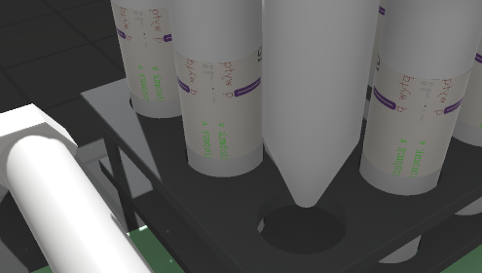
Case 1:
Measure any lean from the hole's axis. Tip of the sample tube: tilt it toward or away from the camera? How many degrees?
Away, 4°

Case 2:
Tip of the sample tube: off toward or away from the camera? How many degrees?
Toward, 4°

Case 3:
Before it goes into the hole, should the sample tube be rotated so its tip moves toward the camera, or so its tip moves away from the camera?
It should be rotated so its tip moves away from the camera.

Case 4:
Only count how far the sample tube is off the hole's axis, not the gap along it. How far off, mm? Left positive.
-0.7 mm

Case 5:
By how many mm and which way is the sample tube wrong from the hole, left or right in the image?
0.7 mm right

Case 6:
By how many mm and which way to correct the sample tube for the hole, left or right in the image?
0.7 mm left

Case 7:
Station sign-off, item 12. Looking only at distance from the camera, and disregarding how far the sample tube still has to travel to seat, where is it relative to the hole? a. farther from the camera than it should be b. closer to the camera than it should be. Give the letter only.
a

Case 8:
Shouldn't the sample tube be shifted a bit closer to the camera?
Yes
